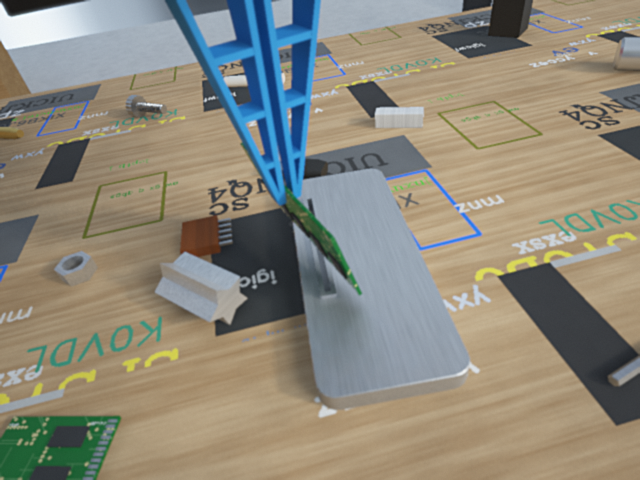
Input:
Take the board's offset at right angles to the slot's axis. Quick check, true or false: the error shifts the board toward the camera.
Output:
True

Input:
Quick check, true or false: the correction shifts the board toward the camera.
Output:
False

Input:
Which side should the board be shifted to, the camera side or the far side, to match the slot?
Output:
The far side, 11.9 mm.

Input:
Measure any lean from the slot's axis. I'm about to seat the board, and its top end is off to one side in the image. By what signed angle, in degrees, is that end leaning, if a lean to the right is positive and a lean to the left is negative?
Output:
-12°

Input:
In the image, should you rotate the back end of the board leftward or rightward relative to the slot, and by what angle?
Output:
Rightward, 12°

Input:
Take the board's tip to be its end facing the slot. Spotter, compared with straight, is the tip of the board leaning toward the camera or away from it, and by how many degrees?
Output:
Away from the camera, 14°

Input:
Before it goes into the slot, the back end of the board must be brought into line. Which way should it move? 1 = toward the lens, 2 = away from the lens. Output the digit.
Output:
2

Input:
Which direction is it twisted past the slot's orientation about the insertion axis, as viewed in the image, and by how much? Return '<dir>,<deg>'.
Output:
counterclockwise,24

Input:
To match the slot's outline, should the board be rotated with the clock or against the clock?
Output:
with

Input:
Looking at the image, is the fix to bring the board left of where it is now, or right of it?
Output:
The fix is to bring it right.

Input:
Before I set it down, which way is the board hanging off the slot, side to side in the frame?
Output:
Left

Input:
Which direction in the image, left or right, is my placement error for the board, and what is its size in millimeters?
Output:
Left, 1.2 mm
